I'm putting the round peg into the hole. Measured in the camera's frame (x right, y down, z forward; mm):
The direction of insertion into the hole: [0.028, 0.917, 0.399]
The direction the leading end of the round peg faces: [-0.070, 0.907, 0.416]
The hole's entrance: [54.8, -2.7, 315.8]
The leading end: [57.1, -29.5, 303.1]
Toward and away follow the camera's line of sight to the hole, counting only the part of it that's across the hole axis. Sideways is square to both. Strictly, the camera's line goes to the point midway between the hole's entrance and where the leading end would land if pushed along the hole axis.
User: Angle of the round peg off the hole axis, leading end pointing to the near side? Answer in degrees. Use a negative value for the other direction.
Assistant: 0

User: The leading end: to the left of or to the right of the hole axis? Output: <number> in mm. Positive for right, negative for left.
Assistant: 3

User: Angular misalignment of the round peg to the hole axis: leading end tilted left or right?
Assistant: Left

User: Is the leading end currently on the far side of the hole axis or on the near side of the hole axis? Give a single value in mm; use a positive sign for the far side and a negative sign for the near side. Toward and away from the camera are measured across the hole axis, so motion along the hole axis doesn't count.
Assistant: 0
